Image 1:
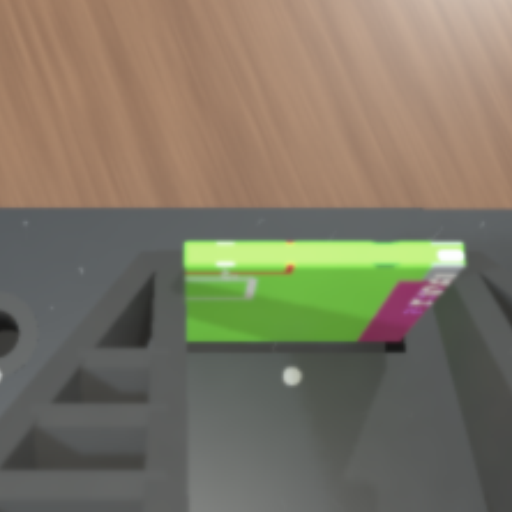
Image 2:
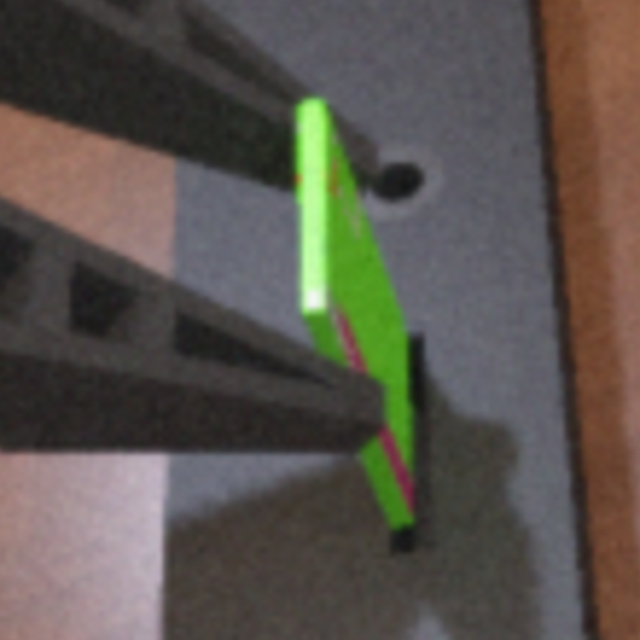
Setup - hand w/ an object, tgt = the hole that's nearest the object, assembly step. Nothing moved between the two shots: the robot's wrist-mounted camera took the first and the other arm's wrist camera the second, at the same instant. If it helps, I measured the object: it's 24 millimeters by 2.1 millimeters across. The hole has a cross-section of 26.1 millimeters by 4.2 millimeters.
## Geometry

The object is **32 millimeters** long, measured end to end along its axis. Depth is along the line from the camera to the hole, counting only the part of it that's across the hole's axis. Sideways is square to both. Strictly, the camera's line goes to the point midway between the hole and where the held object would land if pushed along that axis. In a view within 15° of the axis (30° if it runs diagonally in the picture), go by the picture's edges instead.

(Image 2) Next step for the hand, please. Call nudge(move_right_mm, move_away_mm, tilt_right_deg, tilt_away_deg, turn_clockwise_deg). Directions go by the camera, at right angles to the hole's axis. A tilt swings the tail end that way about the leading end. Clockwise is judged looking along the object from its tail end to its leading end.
nudge(0.3, -0.2, 0, 0, 0)
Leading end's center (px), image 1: (291, 332)
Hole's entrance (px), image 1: (290, 334)
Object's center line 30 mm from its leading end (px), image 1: (322, 259)
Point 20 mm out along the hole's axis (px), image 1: (309, 290)
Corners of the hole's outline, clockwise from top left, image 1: (176, 316), (404, 316), (405, 352), (176, 352)
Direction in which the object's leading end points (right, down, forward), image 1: [0.00, 0.26, 0.97]
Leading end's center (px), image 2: (399, 423)
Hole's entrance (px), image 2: (408, 440)
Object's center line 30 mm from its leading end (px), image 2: (318, 217)
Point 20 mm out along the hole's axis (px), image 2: (359, 311)
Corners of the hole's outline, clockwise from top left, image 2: (383, 339), (424, 332), (435, 548), (390, 555)
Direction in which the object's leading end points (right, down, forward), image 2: [0.08, 0.57, 0.82]
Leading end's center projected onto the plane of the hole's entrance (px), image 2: (405, 439)
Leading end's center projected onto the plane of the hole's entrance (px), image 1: (289, 337)
